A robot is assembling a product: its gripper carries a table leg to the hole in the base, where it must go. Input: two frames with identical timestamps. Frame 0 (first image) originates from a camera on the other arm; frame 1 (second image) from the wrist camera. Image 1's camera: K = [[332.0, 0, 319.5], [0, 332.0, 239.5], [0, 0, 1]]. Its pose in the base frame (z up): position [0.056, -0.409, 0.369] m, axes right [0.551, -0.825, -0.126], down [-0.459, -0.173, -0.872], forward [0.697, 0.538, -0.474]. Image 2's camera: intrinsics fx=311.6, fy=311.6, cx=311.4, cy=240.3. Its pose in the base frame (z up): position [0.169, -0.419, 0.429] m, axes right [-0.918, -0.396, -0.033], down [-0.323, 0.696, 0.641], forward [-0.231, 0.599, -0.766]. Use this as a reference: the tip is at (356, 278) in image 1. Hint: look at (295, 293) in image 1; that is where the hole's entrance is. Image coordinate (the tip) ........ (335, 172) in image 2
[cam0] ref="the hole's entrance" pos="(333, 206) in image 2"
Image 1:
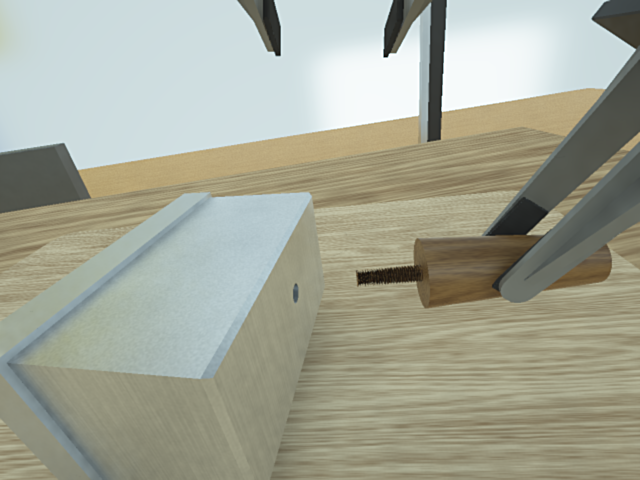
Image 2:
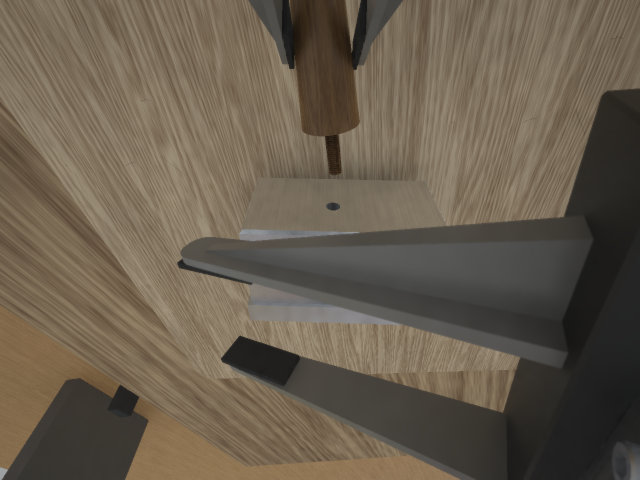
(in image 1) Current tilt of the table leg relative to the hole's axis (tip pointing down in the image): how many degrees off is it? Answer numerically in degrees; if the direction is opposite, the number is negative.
6

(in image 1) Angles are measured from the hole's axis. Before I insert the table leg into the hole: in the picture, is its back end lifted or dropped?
Lifted

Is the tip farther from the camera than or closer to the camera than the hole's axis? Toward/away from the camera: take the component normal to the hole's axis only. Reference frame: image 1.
Closer

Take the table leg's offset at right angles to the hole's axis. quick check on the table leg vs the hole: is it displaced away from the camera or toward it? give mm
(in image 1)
toward the camera, 3.9 mm

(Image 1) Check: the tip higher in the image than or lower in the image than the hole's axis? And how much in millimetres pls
Higher, 5.4 mm

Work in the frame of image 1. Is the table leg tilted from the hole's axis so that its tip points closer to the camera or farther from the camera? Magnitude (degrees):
Closer, 7°

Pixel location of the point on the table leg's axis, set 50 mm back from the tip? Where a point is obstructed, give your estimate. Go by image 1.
(508, 265)

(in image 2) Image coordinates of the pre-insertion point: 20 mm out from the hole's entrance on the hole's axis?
(335, 171)

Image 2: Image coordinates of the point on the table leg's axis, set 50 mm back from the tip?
(321, 43)

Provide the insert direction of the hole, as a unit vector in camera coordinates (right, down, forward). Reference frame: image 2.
[-0.01, 0.77, 0.64]

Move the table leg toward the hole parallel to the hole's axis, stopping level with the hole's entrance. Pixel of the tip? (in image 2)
(333, 213)

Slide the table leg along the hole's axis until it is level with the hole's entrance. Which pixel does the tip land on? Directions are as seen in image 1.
(293, 278)

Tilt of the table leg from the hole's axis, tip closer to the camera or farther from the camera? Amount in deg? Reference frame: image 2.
Farther, 1°
